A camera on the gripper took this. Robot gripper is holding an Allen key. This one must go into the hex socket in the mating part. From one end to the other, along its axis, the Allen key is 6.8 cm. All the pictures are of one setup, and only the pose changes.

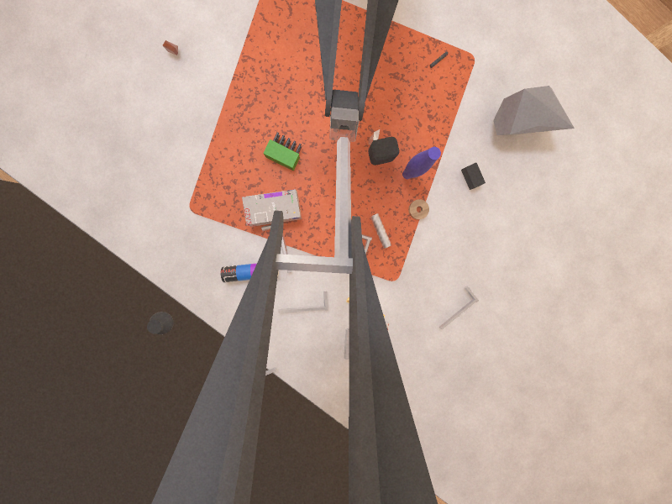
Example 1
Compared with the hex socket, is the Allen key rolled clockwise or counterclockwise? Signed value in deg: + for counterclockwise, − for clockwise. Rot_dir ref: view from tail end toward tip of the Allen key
0

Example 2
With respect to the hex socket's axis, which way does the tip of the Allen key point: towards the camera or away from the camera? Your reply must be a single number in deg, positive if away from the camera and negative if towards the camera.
0

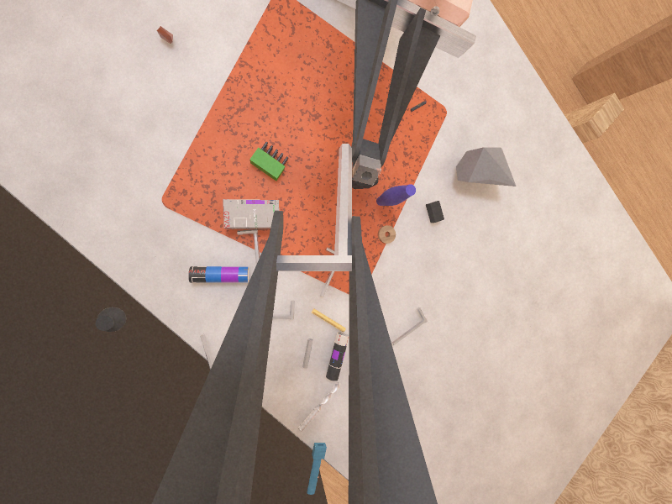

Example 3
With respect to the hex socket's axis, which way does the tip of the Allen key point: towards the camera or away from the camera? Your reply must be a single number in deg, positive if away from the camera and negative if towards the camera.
+3

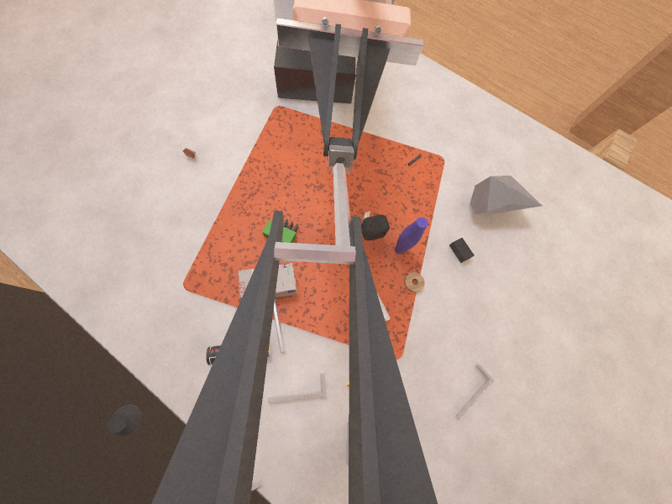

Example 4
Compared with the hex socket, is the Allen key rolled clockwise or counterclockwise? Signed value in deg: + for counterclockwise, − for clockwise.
0

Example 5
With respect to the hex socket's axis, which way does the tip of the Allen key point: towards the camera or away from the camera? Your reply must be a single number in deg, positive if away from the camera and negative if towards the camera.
-3
